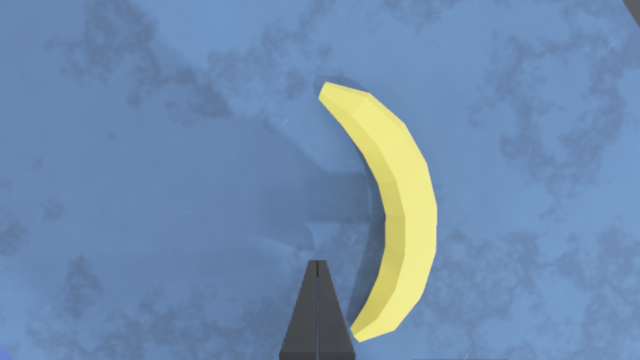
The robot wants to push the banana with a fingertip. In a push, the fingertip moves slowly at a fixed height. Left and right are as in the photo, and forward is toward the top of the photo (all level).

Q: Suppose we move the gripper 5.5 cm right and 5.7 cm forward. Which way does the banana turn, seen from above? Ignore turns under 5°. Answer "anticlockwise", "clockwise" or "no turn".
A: clockwise
